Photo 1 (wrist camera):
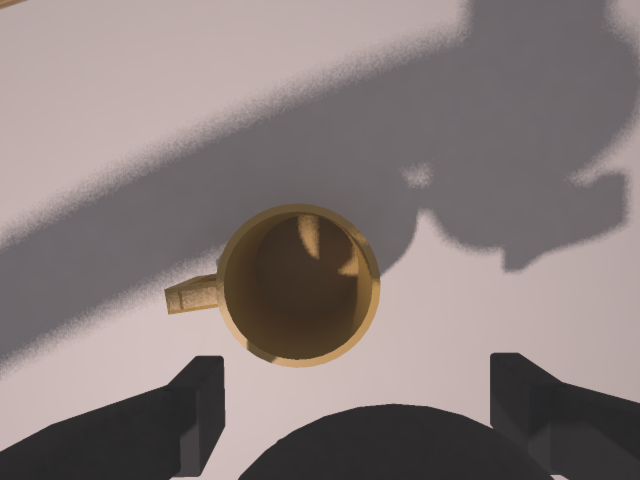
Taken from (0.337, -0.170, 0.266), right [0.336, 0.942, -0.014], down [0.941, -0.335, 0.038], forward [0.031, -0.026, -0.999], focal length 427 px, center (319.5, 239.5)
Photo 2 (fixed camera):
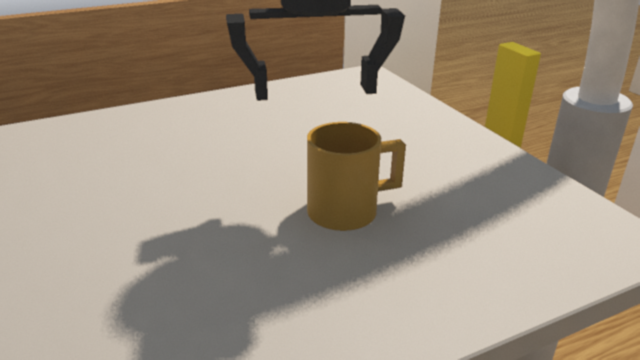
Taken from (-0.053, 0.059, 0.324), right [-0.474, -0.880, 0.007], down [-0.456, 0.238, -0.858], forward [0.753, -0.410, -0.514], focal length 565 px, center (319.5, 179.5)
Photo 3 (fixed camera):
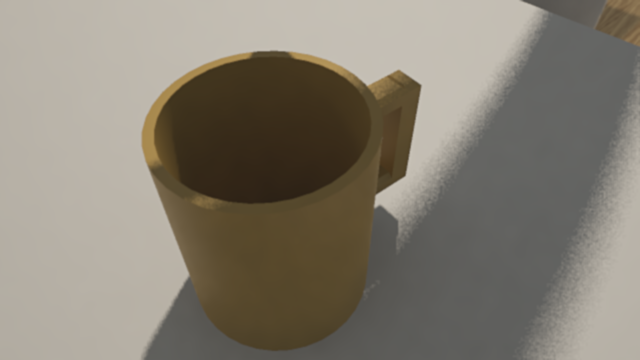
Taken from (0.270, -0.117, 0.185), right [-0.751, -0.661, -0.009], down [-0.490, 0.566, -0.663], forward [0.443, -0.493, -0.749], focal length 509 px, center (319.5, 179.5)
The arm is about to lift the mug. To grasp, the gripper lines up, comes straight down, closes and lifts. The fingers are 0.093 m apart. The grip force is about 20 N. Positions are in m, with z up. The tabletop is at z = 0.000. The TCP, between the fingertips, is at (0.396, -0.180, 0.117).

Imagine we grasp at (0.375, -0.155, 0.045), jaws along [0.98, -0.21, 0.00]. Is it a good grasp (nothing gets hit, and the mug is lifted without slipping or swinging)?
No.
